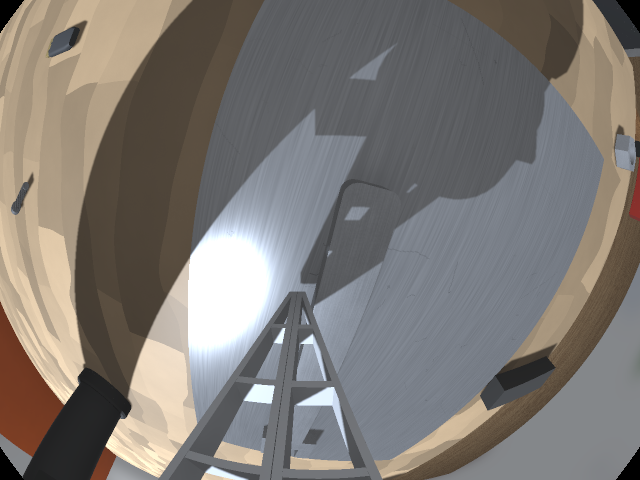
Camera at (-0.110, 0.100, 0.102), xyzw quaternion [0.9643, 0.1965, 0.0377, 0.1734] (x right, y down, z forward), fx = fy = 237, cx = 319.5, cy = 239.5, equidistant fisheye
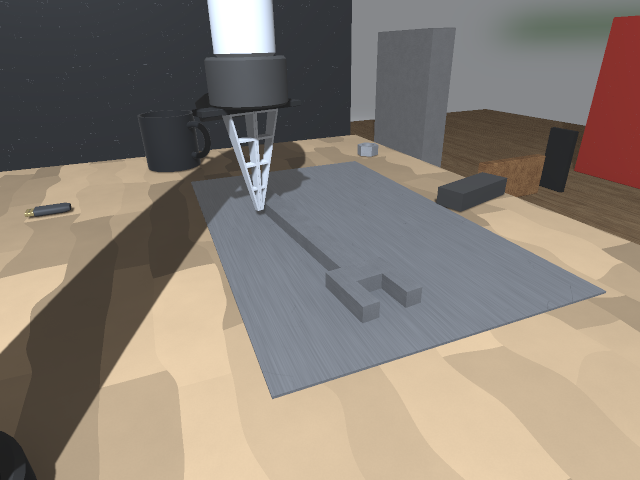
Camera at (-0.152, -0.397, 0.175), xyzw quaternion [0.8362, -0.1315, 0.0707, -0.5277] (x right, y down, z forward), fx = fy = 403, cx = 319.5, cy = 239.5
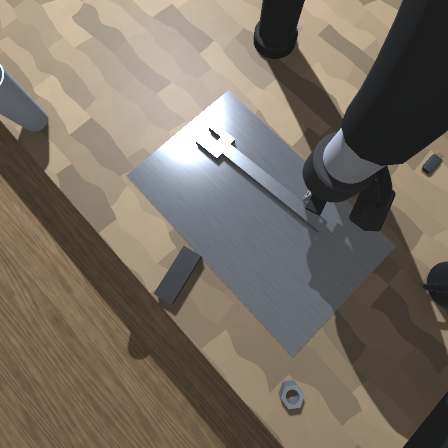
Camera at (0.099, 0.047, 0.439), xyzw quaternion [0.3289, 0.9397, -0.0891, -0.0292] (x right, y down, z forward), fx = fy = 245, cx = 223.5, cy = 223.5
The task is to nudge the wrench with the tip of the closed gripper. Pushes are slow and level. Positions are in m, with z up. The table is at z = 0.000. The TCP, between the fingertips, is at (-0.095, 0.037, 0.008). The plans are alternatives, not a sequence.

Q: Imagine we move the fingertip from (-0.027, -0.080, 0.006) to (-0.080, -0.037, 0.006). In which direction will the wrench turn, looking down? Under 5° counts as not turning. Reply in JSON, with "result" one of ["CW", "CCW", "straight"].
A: {"result": "straight"}

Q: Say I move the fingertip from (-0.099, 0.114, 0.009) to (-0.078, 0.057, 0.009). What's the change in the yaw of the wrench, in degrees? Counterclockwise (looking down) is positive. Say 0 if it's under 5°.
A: 0

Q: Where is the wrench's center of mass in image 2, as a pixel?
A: (312, 238)

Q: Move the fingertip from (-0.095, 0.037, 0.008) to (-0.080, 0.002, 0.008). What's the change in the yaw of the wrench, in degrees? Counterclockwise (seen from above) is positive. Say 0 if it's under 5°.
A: 0

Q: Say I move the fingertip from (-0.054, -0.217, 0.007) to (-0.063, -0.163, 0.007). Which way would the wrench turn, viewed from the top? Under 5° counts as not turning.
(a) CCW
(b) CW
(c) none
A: c

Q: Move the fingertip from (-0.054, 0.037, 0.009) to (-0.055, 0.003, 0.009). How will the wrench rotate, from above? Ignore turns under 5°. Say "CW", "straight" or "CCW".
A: straight

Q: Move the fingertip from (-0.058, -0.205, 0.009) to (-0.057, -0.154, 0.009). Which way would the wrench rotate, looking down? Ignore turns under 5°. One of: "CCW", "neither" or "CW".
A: neither

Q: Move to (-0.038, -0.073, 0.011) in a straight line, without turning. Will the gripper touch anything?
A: Yes
